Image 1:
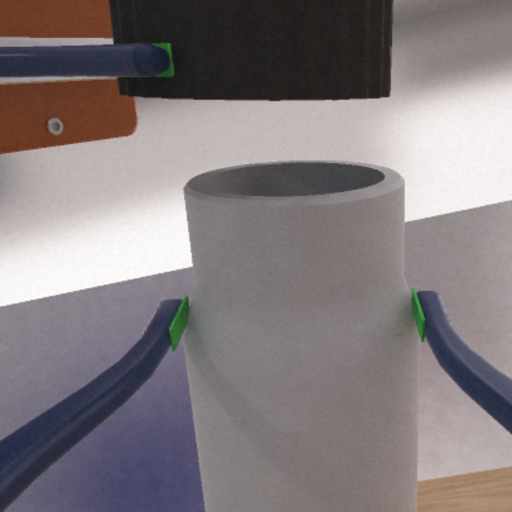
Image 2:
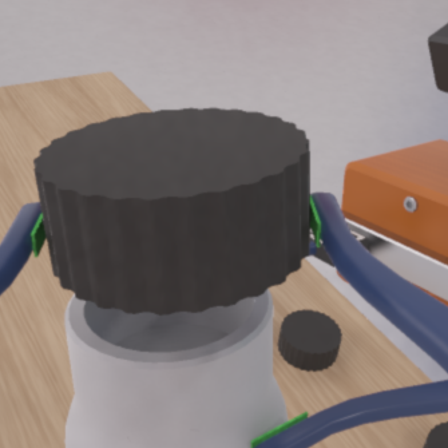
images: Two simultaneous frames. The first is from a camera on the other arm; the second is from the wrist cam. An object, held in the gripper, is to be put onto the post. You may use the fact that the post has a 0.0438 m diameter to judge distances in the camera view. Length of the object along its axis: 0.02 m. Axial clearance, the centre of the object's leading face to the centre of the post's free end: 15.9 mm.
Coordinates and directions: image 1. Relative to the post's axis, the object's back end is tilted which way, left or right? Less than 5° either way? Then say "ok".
ok

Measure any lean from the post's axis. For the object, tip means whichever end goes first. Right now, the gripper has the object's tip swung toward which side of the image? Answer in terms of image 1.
Left

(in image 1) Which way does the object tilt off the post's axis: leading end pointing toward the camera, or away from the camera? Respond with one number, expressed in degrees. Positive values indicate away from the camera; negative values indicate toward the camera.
-1
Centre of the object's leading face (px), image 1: (258,94)
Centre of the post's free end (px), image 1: (295,177)
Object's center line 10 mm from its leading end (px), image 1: (256,36)
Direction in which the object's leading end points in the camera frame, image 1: [-0.01, 0.94, 0.35]
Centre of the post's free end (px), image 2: (169,300)
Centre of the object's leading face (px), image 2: (182,244)
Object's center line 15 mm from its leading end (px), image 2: (175,172)
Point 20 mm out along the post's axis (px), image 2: (164,215)
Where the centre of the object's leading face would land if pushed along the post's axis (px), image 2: (186,312)
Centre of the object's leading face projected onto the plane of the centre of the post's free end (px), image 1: (264,178)

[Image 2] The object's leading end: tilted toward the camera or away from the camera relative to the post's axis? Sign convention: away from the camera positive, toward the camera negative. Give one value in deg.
-1

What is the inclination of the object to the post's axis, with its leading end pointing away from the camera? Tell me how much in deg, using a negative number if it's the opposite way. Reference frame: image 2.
-1
